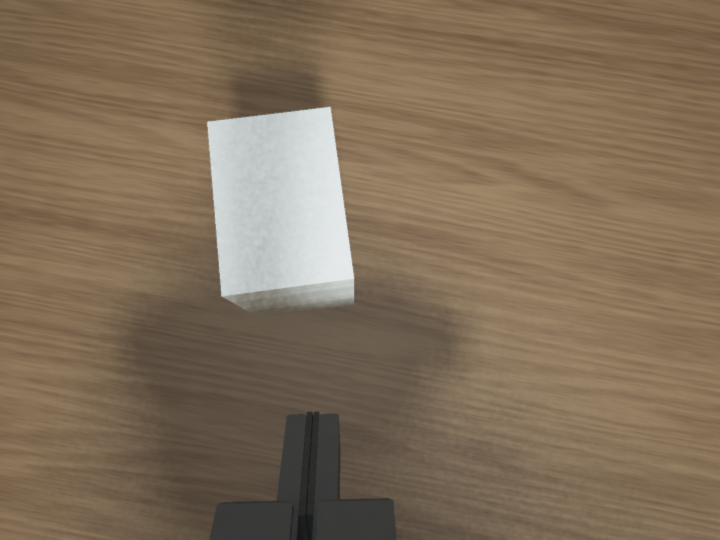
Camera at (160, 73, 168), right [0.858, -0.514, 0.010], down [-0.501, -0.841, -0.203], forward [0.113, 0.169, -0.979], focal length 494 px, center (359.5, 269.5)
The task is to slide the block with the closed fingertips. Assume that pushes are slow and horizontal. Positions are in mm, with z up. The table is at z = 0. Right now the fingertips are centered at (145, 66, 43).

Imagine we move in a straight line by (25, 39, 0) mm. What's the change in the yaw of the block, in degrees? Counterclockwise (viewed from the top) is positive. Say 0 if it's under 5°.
11

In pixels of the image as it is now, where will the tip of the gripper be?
(324, 242)

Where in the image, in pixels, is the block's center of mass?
(290, 225)

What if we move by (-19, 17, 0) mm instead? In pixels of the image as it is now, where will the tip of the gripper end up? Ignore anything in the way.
(213, 406)

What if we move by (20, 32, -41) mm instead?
(328, 298)

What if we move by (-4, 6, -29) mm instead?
(303, 407)

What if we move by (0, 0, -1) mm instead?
(315, 428)

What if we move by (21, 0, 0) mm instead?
(389, 382)
